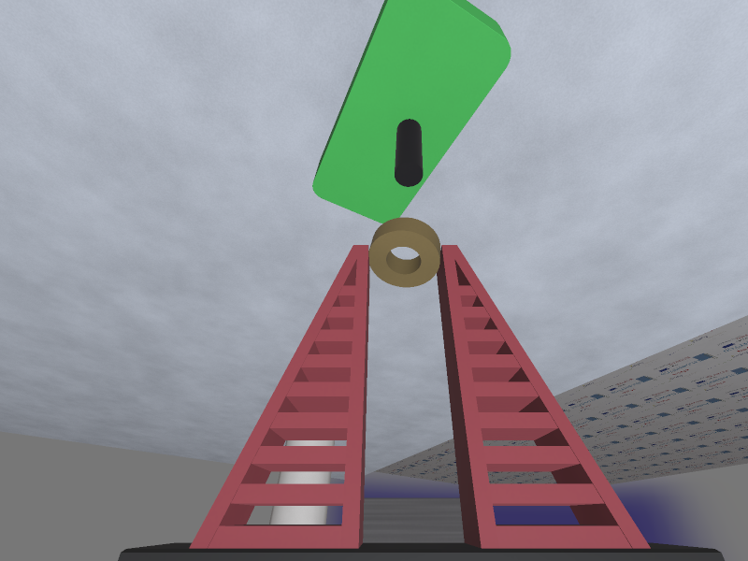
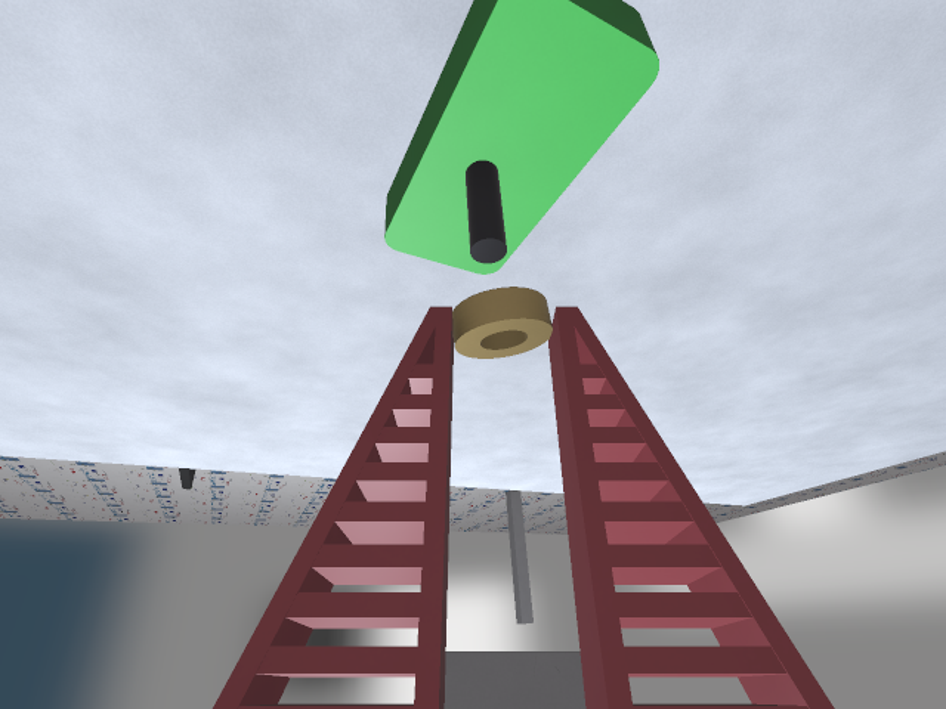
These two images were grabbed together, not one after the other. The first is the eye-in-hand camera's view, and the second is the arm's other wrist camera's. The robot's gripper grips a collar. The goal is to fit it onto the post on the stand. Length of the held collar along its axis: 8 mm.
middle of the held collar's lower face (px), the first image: (405, 246)
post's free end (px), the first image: (408, 174)
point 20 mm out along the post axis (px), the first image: (408, 209)
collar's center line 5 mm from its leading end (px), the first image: (404, 255)
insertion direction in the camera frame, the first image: [0.05, -0.77, 0.64]
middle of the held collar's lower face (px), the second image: (498, 310)
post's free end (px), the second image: (488, 251)
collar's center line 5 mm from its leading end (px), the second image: (501, 329)
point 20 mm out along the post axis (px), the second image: (493, 309)
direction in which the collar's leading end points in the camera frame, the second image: [-0.14, -0.93, 0.35]
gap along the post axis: 27 mm
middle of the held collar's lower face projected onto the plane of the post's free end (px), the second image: (490, 226)
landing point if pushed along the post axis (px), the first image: (406, 196)
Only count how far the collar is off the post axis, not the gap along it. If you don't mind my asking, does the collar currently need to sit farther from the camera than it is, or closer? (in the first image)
closer
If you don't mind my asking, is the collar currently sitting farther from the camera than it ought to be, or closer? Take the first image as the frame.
farther
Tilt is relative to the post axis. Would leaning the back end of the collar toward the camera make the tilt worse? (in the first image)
Yes
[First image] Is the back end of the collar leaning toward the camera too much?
Yes
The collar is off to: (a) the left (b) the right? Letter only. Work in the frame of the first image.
a
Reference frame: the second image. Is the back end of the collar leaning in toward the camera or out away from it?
away
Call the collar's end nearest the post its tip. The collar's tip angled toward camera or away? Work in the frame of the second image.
toward
